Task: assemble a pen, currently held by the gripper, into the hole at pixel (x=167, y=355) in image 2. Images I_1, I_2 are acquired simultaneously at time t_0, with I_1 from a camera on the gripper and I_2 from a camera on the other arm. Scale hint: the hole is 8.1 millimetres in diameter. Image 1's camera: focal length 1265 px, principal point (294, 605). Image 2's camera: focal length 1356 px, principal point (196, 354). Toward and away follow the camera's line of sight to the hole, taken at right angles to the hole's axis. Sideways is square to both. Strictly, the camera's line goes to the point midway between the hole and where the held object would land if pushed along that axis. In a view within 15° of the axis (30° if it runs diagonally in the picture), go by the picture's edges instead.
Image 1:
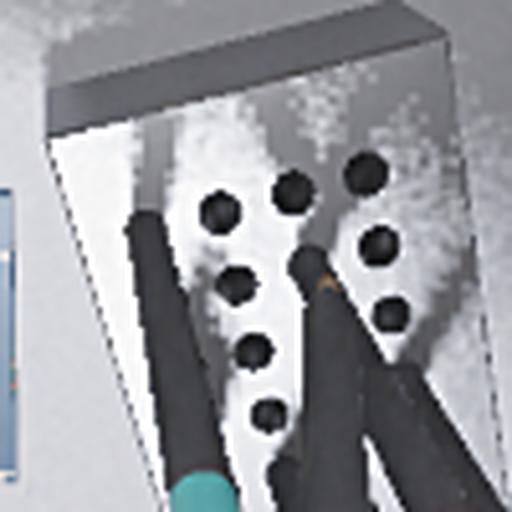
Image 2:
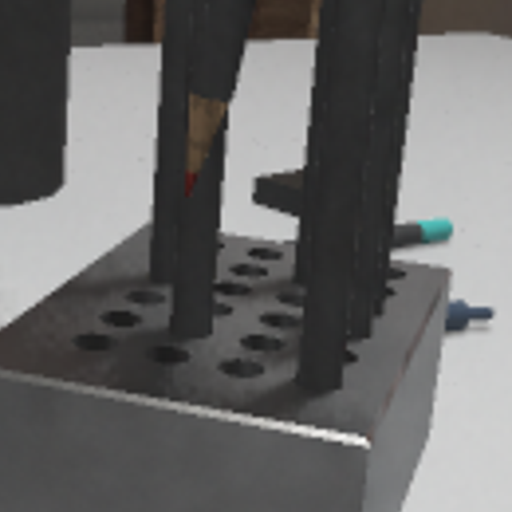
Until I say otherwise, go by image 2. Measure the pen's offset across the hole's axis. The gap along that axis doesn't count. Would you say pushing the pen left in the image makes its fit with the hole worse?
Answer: No
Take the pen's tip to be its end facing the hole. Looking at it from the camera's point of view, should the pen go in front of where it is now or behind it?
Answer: front
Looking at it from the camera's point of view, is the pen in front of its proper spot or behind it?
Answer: behind
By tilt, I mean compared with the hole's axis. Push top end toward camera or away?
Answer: away
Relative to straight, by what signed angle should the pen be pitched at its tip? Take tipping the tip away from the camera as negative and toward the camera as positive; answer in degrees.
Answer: +4°
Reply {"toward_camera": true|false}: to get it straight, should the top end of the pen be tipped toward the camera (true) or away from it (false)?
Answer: {"toward_camera": false}
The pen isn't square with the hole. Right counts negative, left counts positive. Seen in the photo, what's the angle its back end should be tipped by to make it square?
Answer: 8°
